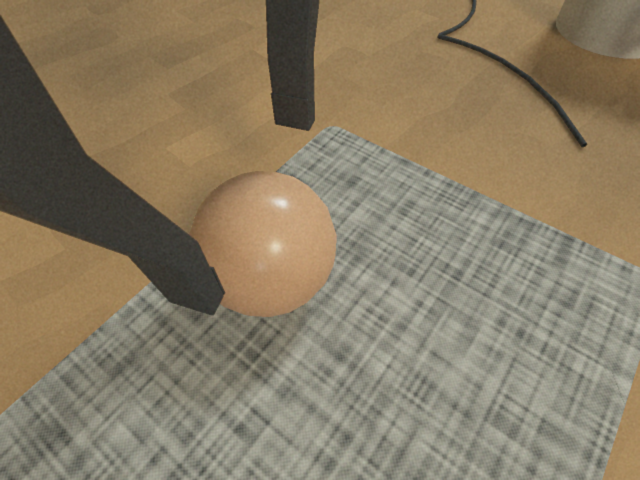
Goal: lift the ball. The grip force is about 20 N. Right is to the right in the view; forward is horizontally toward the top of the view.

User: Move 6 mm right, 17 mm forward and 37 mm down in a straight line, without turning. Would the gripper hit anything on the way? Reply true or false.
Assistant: true
